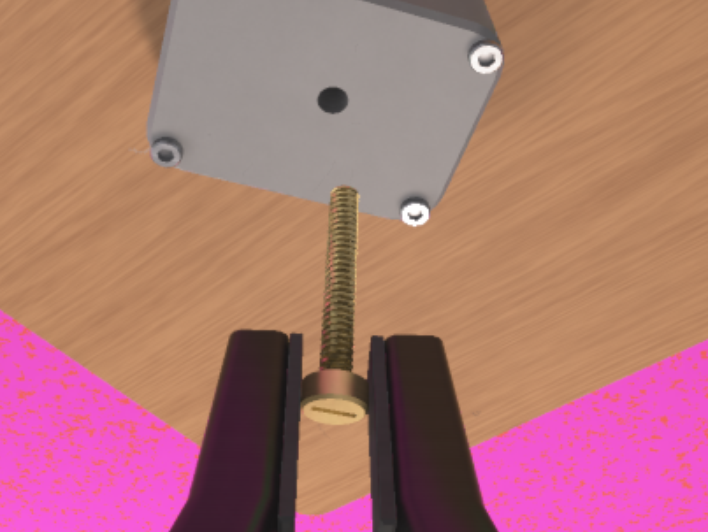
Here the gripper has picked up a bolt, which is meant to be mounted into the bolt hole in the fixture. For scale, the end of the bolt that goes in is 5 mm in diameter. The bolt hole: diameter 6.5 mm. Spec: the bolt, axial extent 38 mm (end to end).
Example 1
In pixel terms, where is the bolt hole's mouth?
[332, 100]
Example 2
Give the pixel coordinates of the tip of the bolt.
[344, 193]
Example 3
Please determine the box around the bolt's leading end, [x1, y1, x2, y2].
[330, 184, 358, 202]
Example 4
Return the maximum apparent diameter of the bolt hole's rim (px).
31
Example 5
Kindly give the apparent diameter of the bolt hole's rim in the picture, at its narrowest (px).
27
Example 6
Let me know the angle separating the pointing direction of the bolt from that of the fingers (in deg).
15.3
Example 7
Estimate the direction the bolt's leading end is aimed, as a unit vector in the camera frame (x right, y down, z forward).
[0.05, -0.74, 0.68]
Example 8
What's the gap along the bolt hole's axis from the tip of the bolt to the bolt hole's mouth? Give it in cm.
3.27 cm
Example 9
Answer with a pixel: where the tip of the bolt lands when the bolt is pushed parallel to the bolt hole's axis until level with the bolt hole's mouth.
[343, 95]
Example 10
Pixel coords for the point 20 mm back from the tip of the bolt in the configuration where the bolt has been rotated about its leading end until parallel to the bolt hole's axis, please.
[345, 276]
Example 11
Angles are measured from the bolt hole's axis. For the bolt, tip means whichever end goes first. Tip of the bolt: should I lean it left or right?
Left.
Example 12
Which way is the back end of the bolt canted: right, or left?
It's canted left.
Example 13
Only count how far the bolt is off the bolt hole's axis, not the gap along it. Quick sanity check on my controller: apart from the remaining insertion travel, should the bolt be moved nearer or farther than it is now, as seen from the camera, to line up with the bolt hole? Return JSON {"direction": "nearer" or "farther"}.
{"direction": "farther"}
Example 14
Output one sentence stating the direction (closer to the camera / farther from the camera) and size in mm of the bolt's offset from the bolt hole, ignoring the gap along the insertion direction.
The bolt is 1.1 mm closer to the camera.
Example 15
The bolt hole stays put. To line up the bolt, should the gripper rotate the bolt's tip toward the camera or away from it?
Rotate the tip 13.9° away from the camera.
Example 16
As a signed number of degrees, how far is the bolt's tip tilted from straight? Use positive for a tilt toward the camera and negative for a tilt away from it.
+13.9°
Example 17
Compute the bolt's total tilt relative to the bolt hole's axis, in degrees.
14.2
